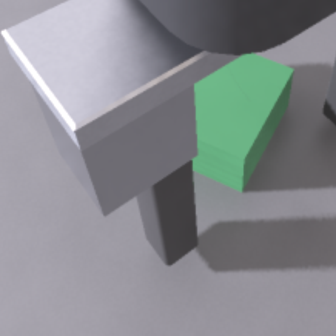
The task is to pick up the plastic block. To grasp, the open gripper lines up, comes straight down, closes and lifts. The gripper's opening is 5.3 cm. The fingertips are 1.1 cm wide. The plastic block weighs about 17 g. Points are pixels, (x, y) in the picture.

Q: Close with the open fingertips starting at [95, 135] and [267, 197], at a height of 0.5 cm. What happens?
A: It slips out as the fingers close.
